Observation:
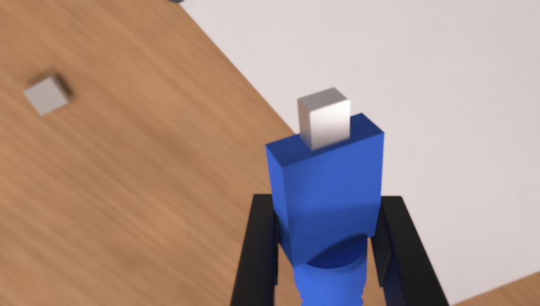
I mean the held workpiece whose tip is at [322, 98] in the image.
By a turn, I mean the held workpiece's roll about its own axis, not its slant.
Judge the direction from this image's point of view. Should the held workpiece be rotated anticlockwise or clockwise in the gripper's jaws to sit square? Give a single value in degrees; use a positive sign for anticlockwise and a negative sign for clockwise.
-23.5

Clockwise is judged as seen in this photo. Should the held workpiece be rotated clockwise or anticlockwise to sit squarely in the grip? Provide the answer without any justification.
clockwise

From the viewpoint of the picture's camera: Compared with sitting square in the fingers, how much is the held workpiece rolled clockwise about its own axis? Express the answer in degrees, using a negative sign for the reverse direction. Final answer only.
-23.5
